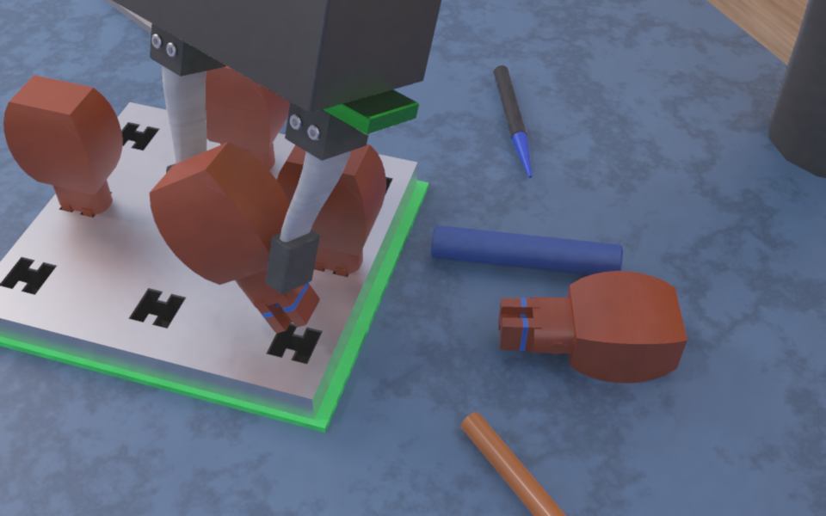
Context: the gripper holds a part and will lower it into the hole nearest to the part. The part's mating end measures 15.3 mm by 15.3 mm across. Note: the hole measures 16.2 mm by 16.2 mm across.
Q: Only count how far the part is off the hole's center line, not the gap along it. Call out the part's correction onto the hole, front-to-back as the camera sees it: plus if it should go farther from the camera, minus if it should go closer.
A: -0.8 mm

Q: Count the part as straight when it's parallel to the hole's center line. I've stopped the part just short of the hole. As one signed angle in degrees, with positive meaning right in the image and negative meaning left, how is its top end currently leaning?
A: -26.6°

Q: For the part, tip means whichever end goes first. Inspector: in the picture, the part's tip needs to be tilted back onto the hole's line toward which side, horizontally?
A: Left

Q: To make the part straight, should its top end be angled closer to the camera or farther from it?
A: It should be angled closer to the camera.

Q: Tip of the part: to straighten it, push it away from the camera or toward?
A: Away

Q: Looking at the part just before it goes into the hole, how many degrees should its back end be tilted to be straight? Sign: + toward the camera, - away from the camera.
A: +22.8°

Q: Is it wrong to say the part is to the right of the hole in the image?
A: No

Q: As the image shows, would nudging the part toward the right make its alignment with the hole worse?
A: Yes

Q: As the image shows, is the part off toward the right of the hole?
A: Yes

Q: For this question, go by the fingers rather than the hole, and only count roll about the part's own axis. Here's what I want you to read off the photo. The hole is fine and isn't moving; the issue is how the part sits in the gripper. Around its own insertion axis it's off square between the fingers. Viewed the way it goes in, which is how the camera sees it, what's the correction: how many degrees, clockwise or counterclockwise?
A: 29.0 degrees clockwise

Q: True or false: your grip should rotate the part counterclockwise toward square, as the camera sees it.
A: False

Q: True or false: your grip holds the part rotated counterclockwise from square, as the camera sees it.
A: True
